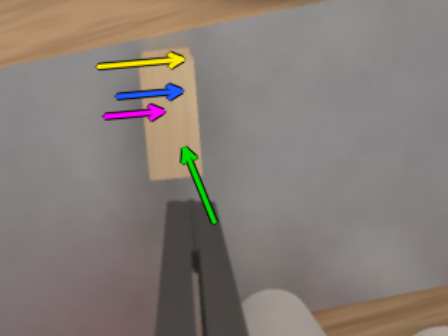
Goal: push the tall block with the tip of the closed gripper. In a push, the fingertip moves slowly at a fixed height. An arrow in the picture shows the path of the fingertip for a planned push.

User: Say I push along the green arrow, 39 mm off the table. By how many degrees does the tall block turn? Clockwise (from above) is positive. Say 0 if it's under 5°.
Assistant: 0
